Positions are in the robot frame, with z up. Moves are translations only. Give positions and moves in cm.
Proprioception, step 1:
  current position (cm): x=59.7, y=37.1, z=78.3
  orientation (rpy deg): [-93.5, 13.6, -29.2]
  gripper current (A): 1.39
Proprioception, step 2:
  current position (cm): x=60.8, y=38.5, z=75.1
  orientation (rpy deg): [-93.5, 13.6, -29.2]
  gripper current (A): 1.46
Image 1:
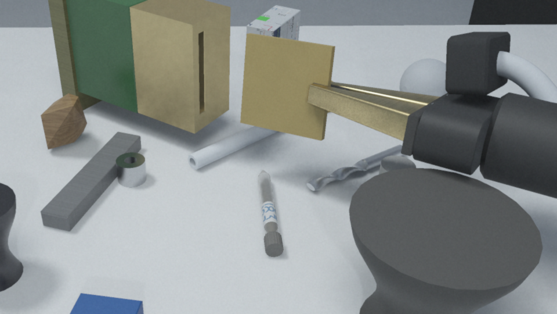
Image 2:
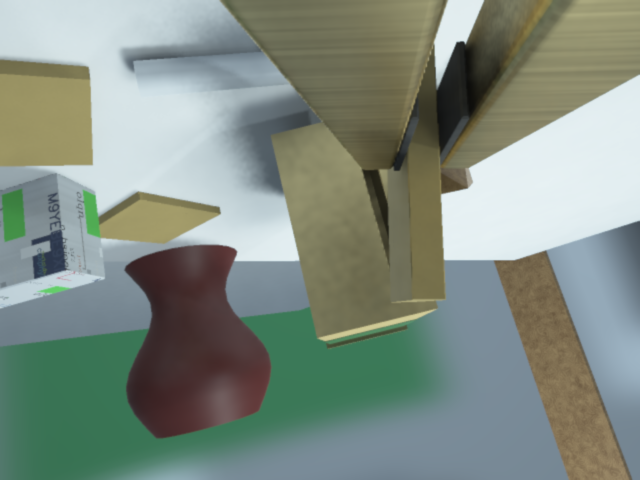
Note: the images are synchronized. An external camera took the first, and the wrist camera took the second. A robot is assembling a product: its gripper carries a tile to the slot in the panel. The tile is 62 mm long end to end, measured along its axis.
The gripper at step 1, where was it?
x=59.7, y=37.1, z=78.3
